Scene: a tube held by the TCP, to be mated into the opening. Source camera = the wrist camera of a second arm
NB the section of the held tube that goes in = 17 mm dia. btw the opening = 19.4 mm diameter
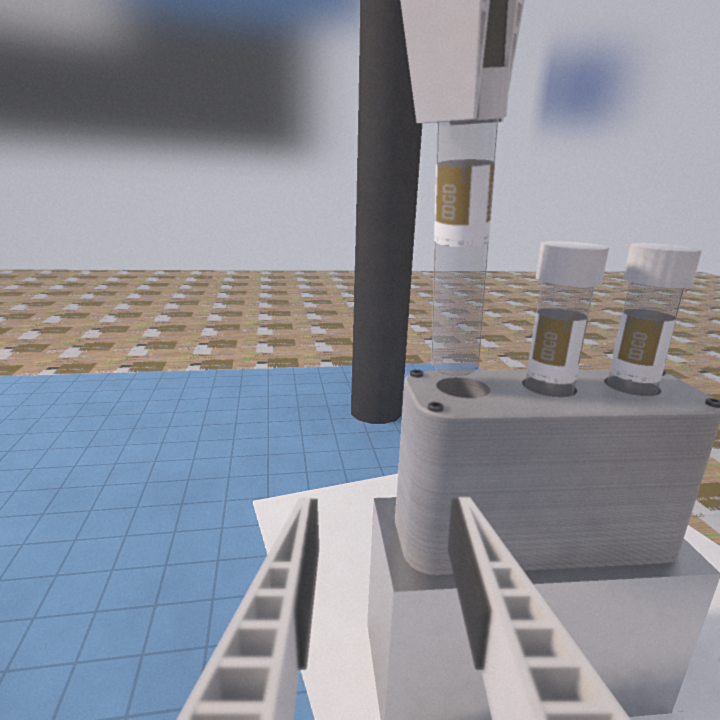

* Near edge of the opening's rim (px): (462, 397)
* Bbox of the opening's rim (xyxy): [436, 377, 490, 398]
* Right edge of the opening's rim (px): (490, 390)
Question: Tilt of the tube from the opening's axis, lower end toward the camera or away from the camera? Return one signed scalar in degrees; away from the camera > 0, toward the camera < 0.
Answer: 9.0
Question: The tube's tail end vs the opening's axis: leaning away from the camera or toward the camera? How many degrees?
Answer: Toward, 9.0°
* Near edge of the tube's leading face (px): (453, 375)
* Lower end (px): (454, 365)
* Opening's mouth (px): (463, 387)
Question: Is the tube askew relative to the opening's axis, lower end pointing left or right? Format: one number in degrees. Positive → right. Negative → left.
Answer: 2.5
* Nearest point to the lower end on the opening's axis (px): (465, 367)
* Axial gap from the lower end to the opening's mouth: 7.6 mm
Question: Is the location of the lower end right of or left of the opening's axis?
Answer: Left
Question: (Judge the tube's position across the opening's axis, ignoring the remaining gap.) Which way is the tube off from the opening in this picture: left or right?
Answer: left
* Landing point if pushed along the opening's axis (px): (452, 384)
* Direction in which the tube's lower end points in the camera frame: [0.04, 0.88, 0.47]
